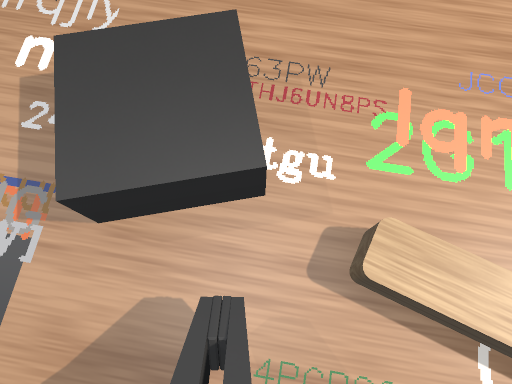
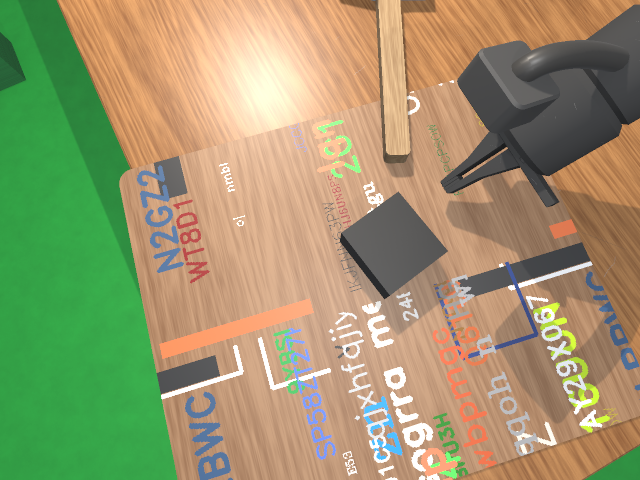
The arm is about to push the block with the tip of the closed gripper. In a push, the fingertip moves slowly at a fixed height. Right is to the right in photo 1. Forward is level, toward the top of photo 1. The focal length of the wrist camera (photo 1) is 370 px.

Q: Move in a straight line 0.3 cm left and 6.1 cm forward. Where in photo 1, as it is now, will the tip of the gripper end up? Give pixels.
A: (218, 115)

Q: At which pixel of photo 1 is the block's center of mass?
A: (165, 119)

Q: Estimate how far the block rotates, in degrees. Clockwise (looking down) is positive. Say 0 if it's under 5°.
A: -25
